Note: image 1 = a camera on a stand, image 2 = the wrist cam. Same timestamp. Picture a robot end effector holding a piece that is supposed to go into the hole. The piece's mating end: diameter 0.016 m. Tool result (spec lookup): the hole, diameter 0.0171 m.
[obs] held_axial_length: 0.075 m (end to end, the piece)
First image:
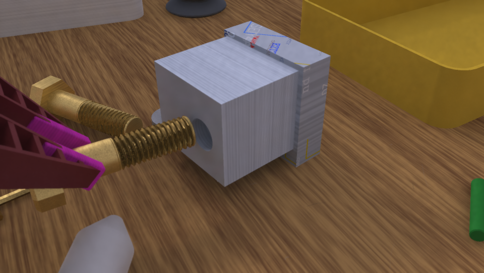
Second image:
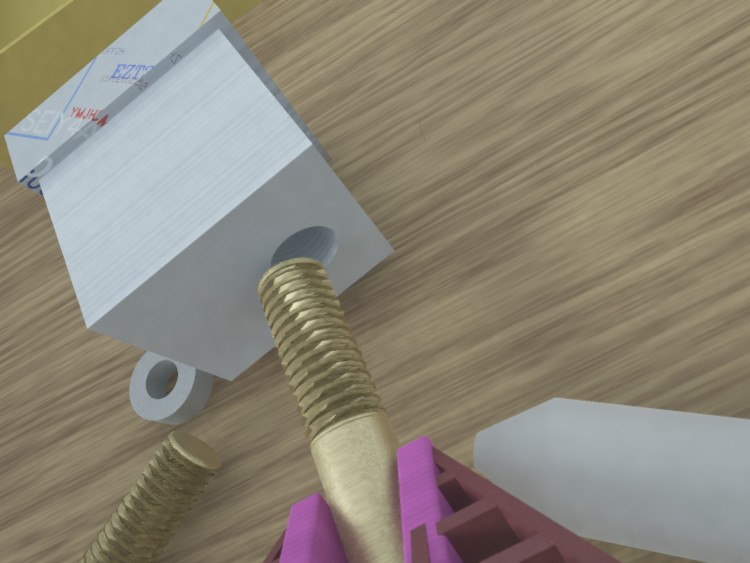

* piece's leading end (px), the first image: [189, 130]
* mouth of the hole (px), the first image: [201, 134]
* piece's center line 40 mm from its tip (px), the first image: [108, 156]
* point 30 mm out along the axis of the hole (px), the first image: [147, 159]
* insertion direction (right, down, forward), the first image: [0.77, -0.38, 0.52]
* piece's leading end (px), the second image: [291, 278]
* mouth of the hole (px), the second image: [305, 255]
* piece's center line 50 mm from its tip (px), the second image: [376, 501]
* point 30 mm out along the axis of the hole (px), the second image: [373, 356]
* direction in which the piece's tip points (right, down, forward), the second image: [-0.38, -0.78, 0.51]
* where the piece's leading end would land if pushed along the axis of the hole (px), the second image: [284, 268]
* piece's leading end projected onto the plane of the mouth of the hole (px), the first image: [195, 128]
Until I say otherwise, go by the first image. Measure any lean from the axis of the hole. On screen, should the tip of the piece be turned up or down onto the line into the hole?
up
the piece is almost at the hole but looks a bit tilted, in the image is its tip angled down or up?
its tip is angled down.
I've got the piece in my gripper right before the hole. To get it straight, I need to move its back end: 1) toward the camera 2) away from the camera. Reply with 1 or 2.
1
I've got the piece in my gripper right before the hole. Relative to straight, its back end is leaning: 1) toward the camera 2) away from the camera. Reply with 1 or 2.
2
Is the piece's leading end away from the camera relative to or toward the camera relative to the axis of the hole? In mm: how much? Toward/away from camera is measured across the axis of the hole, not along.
away, 3.5 mm
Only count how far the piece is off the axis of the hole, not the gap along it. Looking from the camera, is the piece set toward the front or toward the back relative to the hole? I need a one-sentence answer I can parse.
It is set toward the back.
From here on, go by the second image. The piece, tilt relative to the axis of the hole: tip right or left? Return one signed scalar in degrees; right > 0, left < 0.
9
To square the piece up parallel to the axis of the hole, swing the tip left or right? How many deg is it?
left, 9 degrees
